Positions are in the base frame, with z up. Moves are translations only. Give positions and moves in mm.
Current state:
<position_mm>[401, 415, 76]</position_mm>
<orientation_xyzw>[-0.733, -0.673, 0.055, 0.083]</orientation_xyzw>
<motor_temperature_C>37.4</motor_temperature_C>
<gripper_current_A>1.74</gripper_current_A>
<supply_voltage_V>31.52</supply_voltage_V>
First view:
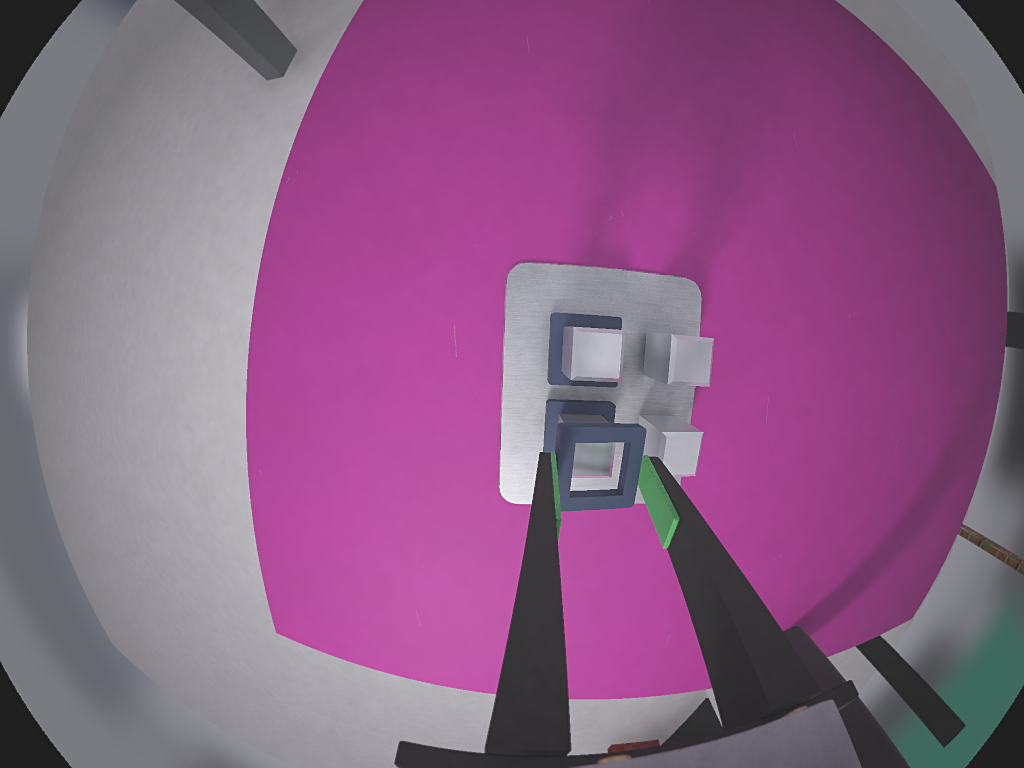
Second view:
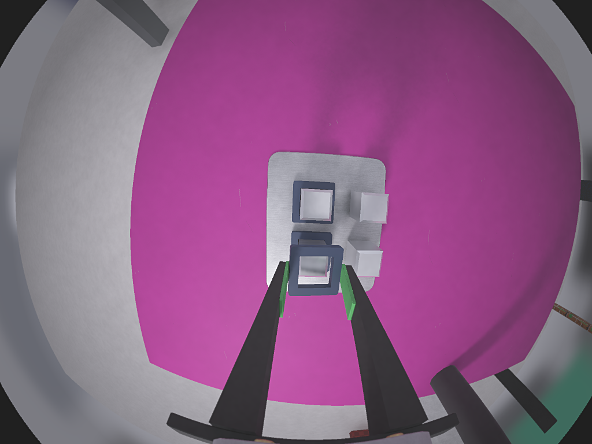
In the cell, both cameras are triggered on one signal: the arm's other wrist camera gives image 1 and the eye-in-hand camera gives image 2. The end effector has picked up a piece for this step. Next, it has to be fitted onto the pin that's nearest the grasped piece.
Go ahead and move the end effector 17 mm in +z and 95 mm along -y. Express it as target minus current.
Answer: [0, -95, 17]

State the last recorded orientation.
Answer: [-0.733, -0.673, 0.055, 0.083]
